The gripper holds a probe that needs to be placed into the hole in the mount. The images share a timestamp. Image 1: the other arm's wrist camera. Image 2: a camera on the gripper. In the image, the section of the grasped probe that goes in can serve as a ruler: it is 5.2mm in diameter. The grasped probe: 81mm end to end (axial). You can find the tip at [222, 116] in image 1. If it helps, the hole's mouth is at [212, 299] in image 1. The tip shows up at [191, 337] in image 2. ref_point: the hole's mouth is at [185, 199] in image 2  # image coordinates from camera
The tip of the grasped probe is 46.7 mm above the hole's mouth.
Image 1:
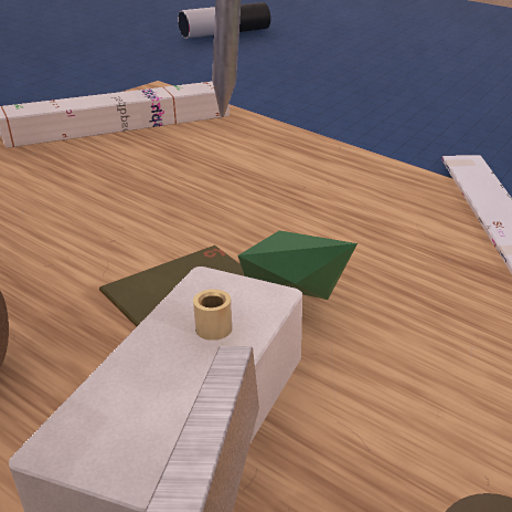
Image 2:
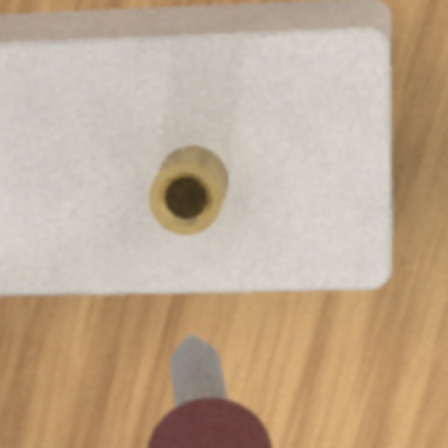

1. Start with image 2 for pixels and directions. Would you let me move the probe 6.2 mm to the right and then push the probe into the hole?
No. That move goes the wrong way. Swing the probe's tail end 9.2° to the left, pivoting on its tip. Shift the probe 6.2 mm to the left. Then guide it straight in.
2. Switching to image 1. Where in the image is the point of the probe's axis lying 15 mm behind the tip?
[225, 45]
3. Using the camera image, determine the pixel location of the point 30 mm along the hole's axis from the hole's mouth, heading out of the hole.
[204, 193]
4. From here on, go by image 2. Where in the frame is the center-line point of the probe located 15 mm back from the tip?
[199, 391]
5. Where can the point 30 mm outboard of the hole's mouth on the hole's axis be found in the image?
[155, 268]
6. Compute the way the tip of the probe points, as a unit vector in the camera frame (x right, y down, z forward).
[-0.02, -0.41, 0.91]
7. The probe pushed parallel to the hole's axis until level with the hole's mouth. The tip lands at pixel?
[230, 217]
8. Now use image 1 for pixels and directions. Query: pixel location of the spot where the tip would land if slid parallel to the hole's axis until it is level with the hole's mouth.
[230, 289]
